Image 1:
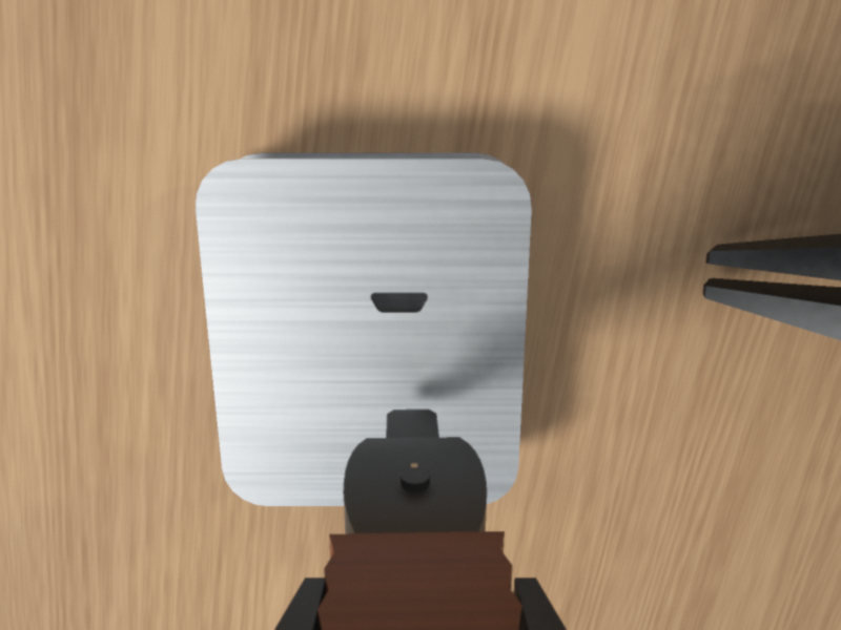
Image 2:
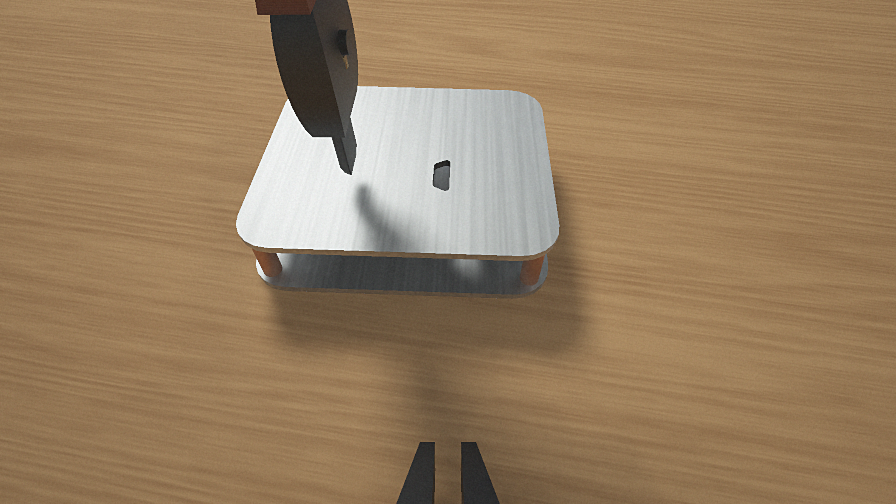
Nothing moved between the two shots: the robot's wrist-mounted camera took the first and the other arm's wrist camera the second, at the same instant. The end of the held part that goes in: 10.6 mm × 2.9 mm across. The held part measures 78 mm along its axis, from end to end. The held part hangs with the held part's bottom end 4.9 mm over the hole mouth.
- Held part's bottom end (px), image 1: (411, 413)
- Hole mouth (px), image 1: (399, 302)
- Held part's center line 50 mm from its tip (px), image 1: (418, 579)
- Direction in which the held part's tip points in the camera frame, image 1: [-0.03, -0.34, 0.94]
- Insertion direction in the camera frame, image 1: [0.00, -0.30, 0.95]
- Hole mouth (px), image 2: (441, 174)
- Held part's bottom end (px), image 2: (350, 164)
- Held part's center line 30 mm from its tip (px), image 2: (321, 56)
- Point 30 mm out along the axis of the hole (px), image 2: (441, 72)
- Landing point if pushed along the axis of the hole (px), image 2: (352, 178)
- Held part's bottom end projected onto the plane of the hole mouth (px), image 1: (411, 403)
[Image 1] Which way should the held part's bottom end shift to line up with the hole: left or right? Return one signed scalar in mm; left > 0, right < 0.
4.0
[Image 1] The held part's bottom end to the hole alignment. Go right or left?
Left
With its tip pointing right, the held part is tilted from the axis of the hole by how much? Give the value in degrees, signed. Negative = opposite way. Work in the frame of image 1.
-2
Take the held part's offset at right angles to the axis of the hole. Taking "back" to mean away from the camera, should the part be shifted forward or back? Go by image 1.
forward
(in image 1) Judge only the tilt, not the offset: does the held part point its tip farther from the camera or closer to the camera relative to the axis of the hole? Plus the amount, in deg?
Closer, 2°
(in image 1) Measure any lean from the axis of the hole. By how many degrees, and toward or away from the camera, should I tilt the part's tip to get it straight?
2 degrees, away from the camera.
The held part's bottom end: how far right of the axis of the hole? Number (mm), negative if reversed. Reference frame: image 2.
-23.6
